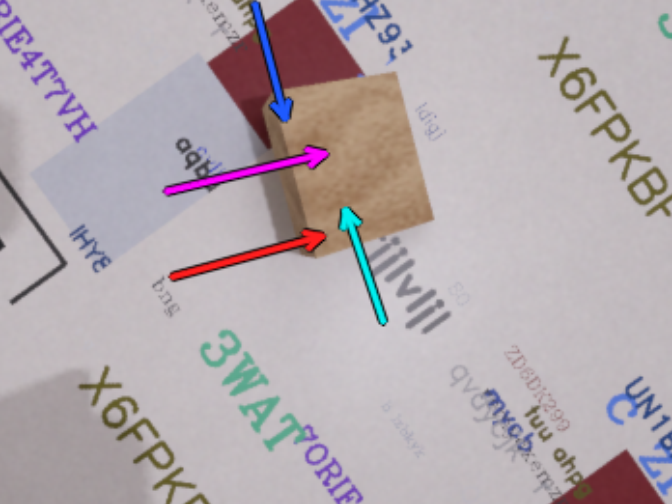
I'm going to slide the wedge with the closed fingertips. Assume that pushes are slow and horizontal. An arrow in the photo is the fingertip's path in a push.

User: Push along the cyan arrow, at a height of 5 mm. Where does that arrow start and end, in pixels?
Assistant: From (383, 321) to (345, 210)

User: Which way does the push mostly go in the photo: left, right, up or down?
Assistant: up

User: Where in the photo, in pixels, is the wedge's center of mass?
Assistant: (335, 166)

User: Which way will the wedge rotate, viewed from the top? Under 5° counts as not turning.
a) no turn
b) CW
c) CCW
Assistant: a
